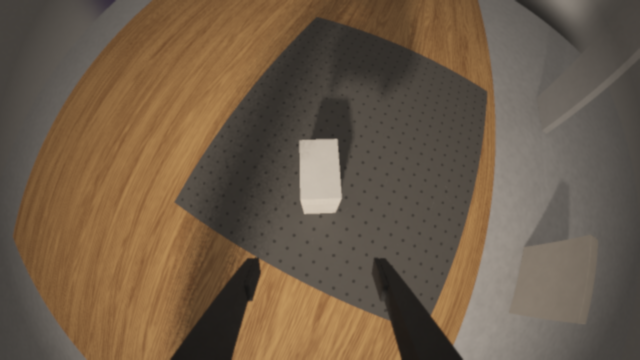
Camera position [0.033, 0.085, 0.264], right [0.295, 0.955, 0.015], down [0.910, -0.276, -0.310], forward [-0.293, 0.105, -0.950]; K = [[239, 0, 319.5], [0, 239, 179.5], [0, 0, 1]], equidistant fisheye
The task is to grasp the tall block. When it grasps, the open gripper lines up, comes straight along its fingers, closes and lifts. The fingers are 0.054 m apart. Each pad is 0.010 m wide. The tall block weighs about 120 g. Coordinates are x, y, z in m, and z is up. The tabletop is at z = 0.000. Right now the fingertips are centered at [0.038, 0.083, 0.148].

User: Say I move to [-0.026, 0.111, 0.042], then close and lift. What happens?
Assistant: It's held firmly, and lifts cleanly.
